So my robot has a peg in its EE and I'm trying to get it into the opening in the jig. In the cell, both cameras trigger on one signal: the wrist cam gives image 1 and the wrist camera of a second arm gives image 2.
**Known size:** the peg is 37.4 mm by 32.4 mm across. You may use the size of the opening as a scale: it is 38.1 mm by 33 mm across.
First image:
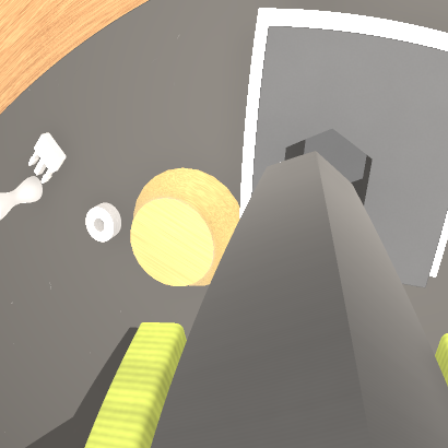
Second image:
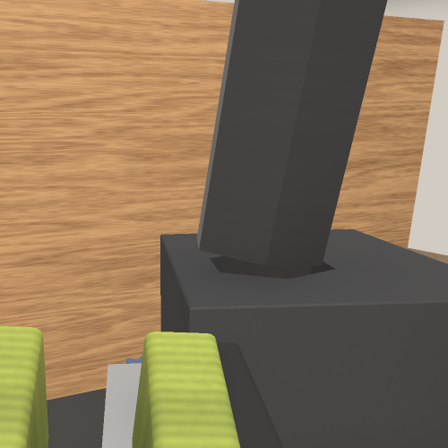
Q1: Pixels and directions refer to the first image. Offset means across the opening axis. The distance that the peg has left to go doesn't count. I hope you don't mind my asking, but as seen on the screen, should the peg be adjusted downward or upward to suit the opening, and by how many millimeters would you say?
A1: Upward, 7.4 mm

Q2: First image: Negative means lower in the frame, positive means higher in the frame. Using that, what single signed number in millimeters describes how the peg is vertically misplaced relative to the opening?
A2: -7.4 mm

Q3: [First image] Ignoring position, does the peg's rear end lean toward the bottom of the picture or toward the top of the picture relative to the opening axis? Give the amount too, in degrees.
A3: Down, 1°

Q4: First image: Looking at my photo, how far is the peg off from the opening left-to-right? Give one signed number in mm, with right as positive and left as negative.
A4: -7.7 mm

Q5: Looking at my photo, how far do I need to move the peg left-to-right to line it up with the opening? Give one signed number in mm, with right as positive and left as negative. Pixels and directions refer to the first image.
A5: +7.7 mm

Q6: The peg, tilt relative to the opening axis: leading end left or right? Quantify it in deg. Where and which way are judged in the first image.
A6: Left, 8°

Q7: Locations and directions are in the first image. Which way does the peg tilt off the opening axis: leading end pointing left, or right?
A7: Left

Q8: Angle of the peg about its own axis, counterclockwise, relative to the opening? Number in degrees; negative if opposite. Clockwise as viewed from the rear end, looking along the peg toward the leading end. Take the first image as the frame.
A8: -6

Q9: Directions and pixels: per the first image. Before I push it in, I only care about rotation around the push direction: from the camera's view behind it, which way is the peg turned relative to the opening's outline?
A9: Clockwise
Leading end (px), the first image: [304, 197]
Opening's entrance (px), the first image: [325, 176]
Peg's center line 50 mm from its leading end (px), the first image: [304, 250]
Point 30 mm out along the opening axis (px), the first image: [317, 194]
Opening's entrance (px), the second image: [268, 263]
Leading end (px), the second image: [255, 251]
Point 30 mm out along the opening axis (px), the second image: [276, 158]
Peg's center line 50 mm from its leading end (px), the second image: [294, 53]
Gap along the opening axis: 5.5 mm
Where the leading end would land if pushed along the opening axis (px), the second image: [253, 270]
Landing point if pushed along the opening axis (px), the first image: [306, 194]
